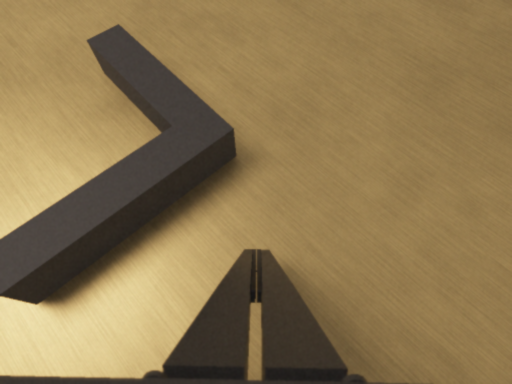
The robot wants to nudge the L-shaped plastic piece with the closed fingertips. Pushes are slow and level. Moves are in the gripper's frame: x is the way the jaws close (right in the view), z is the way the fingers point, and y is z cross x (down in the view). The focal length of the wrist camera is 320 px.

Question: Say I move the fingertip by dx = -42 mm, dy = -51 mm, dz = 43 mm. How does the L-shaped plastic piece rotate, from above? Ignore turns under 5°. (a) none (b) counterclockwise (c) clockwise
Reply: b

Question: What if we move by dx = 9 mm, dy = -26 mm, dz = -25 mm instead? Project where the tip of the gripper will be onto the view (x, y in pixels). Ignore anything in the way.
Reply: (281, 215)

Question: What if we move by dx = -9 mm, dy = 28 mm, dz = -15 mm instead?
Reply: (233, 328)

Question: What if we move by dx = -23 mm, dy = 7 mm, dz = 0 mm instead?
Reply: (206, 267)
